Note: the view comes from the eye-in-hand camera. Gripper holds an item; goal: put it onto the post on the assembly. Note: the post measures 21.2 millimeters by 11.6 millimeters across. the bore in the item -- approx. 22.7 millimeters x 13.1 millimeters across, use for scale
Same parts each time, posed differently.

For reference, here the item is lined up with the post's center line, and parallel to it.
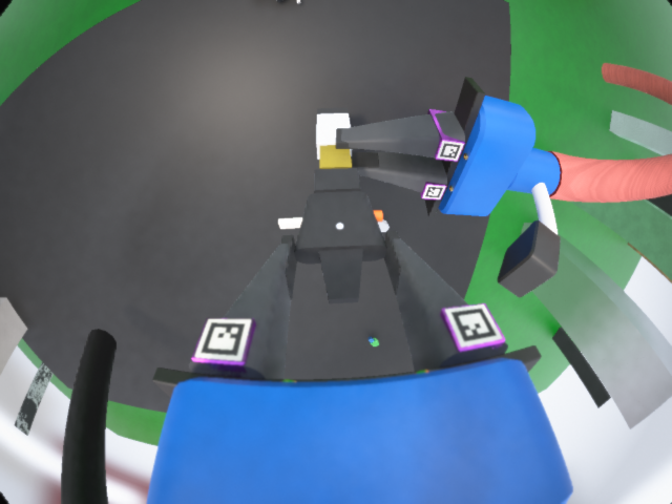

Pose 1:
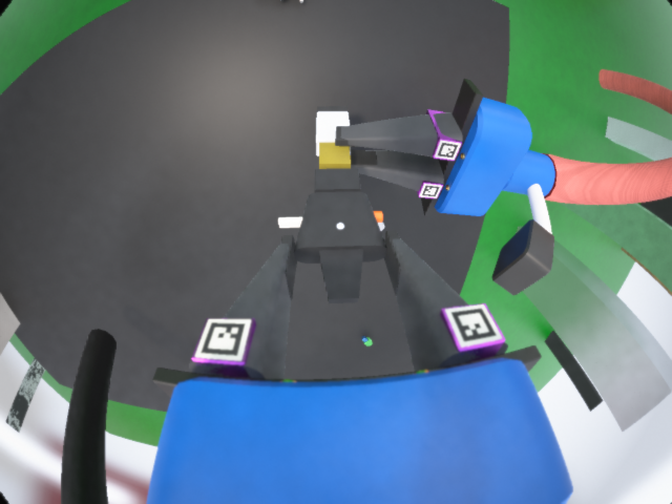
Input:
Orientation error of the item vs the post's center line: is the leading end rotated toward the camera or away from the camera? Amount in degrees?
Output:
0°

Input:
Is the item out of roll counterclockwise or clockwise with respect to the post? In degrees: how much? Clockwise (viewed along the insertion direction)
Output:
0°

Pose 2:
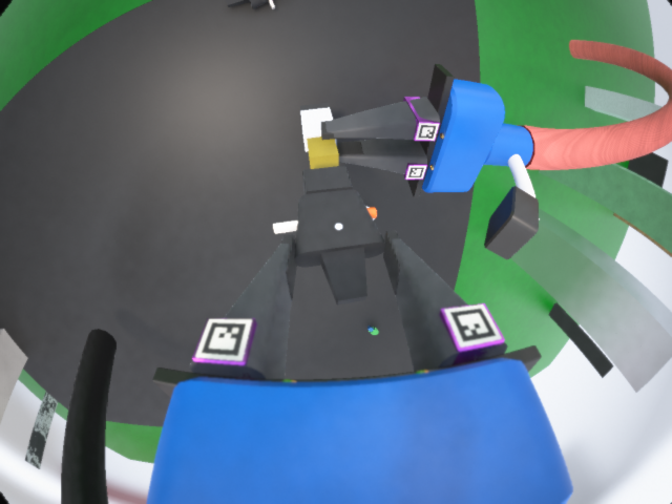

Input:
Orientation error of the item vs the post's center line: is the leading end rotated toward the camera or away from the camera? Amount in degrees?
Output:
toward, 3°

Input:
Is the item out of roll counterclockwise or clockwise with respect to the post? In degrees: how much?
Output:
clockwise, 5°

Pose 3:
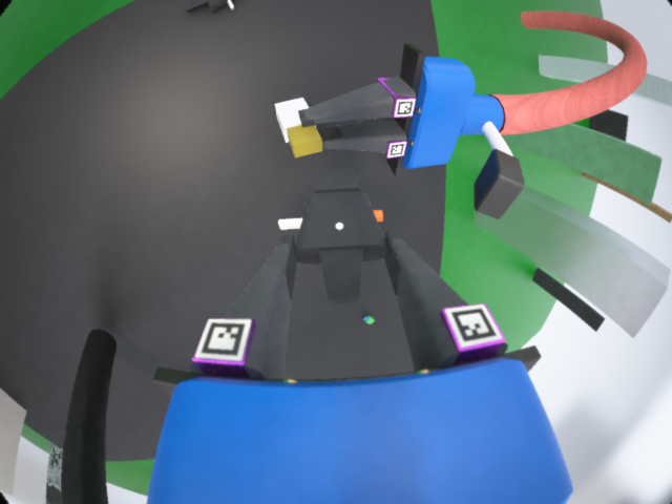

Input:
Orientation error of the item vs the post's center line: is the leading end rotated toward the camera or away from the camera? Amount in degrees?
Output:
away, 5°

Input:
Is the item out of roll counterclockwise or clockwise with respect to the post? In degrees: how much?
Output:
counterclockwise, 1°

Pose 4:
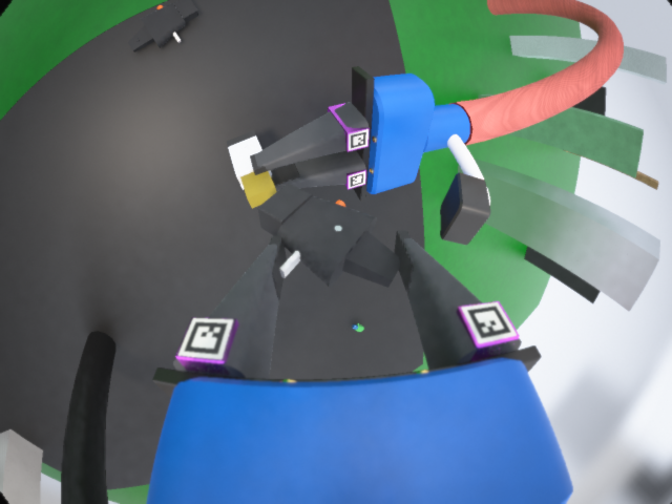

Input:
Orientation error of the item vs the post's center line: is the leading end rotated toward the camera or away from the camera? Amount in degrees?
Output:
toward, 2°

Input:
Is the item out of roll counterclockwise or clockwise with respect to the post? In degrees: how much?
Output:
clockwise, 12°

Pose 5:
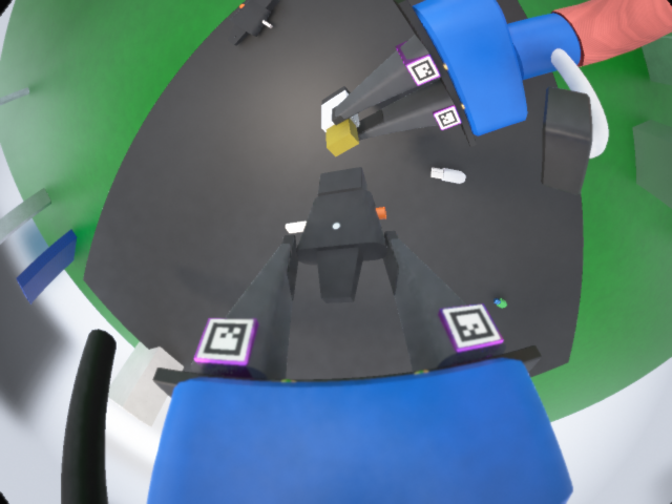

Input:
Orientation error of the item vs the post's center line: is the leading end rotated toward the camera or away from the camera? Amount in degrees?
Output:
away, 2°

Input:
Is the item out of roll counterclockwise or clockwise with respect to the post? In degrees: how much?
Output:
clockwise, 21°

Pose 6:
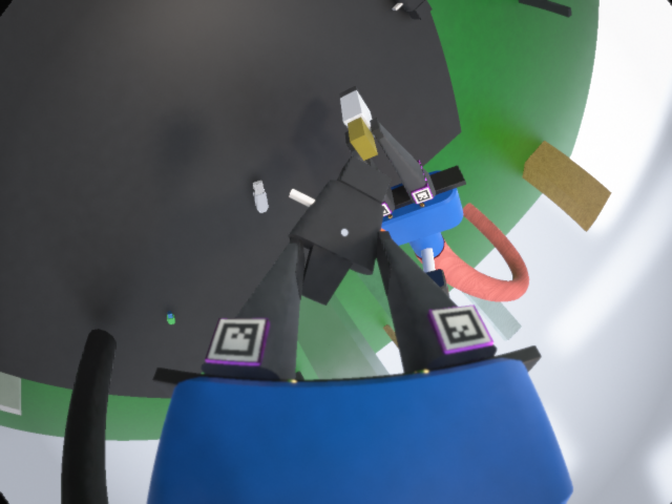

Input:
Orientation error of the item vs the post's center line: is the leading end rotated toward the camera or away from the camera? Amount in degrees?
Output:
toward, 7°

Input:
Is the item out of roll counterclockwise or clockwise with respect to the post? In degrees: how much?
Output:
counterclockwise, 39°

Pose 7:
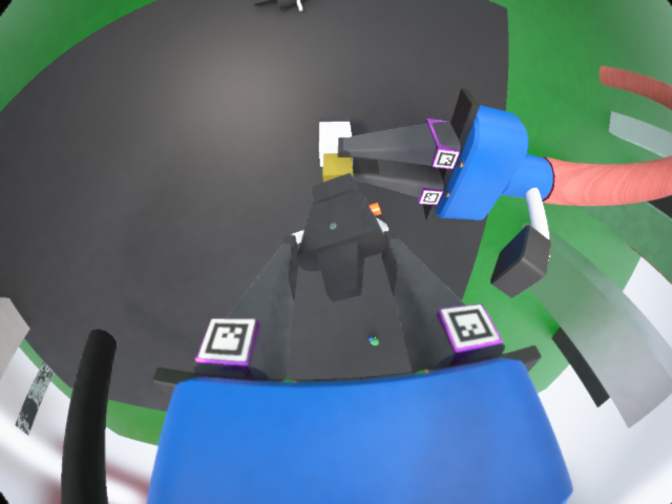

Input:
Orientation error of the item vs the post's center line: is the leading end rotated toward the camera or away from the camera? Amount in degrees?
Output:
away, 11°

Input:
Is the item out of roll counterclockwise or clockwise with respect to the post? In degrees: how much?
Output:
counterclockwise, 21°
